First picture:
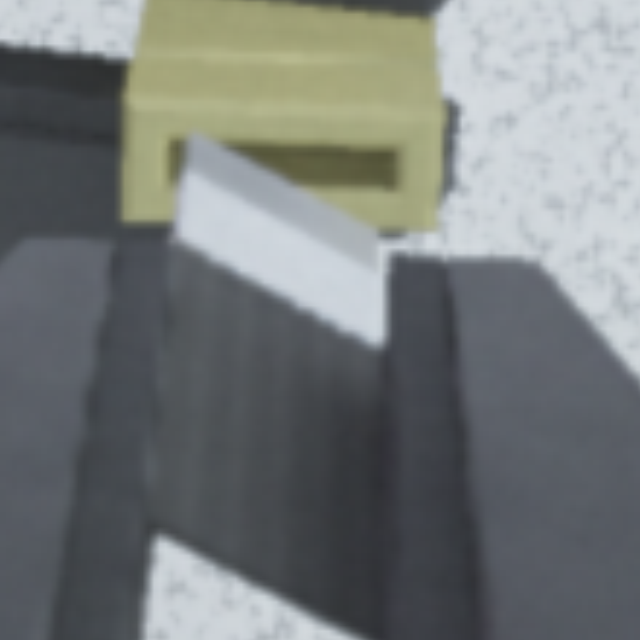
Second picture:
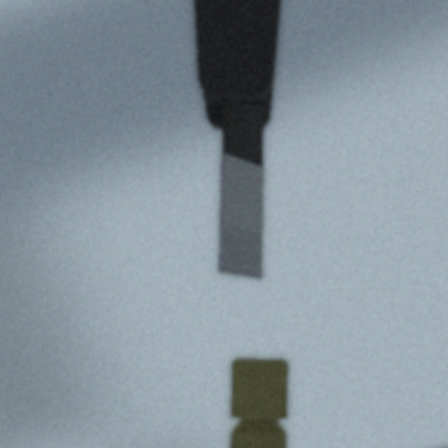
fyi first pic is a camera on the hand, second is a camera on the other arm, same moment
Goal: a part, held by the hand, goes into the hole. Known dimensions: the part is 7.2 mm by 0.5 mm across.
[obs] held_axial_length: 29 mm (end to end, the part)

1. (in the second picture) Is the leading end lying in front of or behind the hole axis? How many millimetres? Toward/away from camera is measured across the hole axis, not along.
0.0 mm

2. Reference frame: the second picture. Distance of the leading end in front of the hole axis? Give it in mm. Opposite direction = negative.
0.0

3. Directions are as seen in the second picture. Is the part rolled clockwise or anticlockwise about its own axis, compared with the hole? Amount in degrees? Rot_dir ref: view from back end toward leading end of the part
clockwise, 27.7 degrees

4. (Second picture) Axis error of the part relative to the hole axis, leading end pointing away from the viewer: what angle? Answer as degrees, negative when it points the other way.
0.0

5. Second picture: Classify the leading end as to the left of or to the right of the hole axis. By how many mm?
left, 1.8 mm

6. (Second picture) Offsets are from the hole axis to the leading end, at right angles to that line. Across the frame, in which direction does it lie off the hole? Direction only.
left

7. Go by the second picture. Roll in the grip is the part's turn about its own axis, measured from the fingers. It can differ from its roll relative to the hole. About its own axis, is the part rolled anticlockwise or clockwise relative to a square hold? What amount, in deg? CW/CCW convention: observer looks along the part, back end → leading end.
clockwise, 27.7 degrees
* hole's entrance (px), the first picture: [282, 168]
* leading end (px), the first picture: [281, 187]
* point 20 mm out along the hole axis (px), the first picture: [273, 392]
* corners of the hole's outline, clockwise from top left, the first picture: [166, 142], [399, 151], [397, 193], [165, 184]
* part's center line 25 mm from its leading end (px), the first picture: [268, 511]
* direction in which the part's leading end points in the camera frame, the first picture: [0.03, -0.24, 0.97]
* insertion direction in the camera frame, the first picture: [0.03, -0.24, 0.97]
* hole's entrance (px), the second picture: [260, 357]
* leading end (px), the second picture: [240, 276]
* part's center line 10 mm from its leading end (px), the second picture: [243, 161]
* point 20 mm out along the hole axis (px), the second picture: [264, 126]
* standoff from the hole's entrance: 6.9 mm
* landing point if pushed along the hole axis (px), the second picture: [239, 357]
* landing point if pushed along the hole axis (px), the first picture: [284, 120]

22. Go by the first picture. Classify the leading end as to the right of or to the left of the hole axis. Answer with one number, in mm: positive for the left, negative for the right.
0.0
